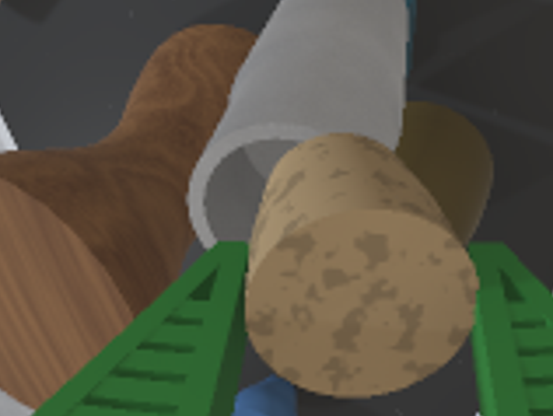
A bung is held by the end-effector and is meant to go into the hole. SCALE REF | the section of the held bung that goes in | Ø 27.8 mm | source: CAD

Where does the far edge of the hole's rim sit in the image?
[271, 277]
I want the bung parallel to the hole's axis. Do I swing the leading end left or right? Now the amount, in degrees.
10° right
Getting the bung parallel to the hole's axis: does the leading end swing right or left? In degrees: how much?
10° right
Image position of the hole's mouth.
[285, 213]
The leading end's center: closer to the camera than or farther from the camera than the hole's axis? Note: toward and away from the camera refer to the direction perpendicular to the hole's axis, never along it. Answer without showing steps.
closer
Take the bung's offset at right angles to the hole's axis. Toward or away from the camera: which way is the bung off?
Toward the camera
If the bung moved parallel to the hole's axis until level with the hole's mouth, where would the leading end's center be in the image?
[342, 183]
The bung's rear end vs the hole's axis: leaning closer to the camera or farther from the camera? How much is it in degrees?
6° closer
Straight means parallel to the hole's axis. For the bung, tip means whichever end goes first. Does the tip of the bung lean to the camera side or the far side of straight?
It leans to the far side, by 6°.
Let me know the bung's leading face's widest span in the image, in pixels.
146
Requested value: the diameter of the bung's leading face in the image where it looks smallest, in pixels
127
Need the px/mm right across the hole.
5.9
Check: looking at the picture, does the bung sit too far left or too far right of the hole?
Too far right
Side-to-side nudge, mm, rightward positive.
-7.9 mm
